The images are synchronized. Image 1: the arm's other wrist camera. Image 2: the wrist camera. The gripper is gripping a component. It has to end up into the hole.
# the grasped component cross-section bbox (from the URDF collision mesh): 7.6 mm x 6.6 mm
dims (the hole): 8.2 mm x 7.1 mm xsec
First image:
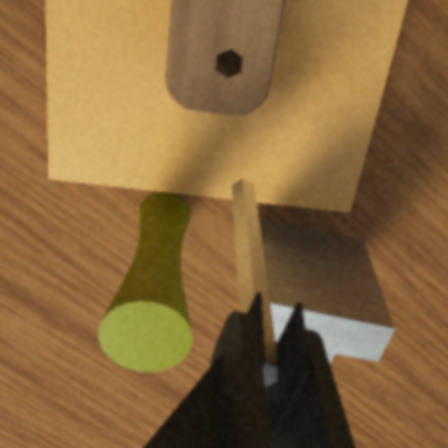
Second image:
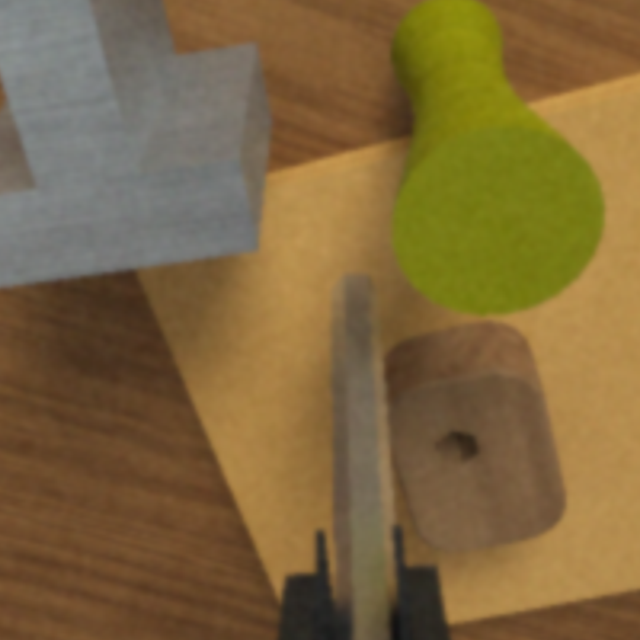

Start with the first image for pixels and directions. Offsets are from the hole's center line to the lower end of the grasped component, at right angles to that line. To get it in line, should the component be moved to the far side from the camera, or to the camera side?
To the camera side, 38.3 mm.

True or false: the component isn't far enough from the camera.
False

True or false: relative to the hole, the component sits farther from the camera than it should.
True

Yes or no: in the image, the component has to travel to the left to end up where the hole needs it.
Yes

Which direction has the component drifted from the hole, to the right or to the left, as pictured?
It has drifted to the right.

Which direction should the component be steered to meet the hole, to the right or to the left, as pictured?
It should be steered to the left.

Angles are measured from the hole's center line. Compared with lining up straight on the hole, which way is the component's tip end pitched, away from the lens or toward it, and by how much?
Away from the lens, 2°

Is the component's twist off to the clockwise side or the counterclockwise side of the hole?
counterclockwise

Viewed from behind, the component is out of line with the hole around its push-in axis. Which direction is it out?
Counterclockwise

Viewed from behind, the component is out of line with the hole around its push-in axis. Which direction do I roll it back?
Clockwise
